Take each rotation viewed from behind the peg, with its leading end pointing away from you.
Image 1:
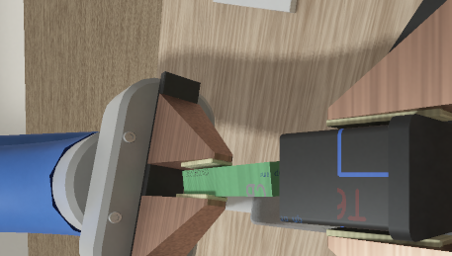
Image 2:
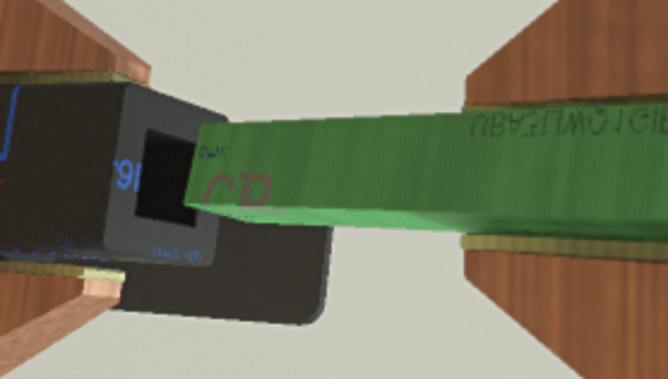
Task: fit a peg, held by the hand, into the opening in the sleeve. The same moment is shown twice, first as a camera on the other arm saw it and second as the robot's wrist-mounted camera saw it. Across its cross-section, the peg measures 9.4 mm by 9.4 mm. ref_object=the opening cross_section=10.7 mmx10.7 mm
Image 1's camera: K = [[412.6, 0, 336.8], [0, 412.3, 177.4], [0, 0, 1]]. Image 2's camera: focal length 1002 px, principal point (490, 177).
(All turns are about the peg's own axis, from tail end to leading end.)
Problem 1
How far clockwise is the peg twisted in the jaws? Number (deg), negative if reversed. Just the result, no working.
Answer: 14.4
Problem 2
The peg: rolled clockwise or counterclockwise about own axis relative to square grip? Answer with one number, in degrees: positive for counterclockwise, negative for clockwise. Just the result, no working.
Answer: -14.4
